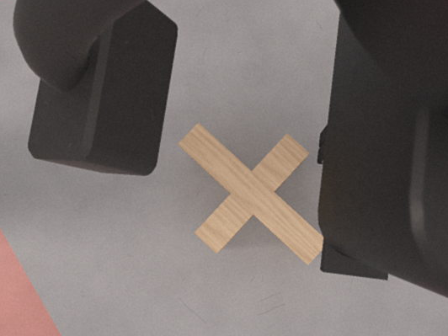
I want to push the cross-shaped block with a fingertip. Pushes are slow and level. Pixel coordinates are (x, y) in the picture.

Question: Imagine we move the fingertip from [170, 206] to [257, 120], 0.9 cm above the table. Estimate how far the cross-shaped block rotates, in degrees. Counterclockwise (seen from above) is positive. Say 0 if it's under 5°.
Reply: -51
